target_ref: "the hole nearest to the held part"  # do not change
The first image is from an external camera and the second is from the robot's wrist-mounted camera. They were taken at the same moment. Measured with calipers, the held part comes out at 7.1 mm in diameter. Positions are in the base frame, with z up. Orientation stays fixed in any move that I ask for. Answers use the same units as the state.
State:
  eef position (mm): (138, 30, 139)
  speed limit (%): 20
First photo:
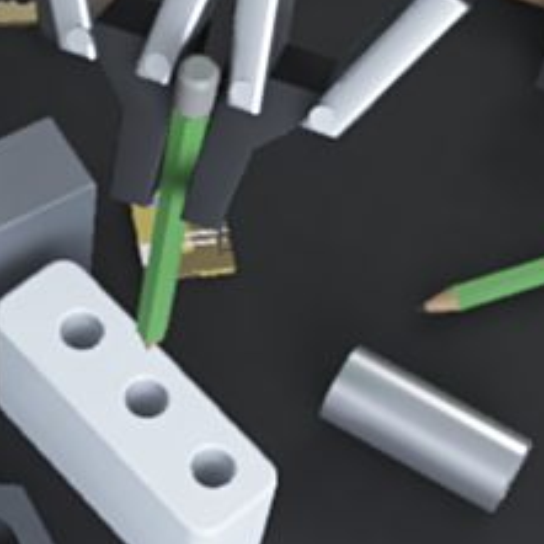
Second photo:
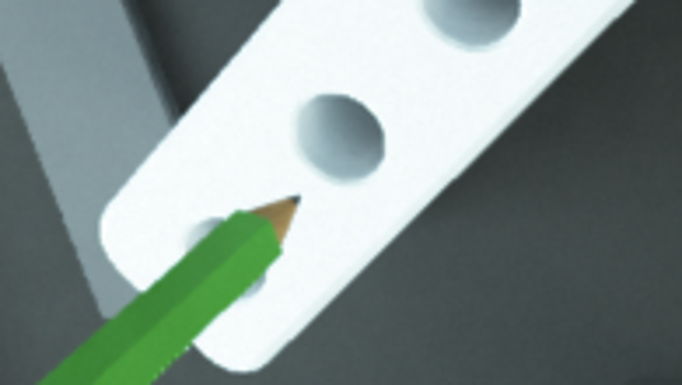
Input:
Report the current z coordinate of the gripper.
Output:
139

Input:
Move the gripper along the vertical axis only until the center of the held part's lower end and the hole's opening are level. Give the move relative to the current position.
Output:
(0, 0, -18)
